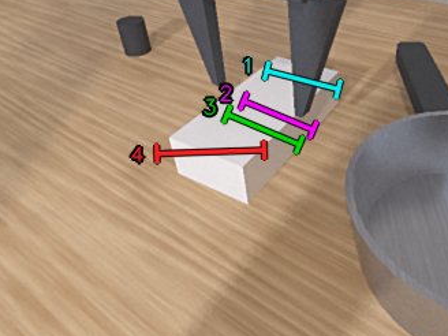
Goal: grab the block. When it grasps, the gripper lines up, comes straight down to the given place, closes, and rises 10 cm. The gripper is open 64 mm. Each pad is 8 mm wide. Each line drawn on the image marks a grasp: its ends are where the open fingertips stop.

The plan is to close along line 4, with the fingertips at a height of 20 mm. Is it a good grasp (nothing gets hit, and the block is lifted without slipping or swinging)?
No.
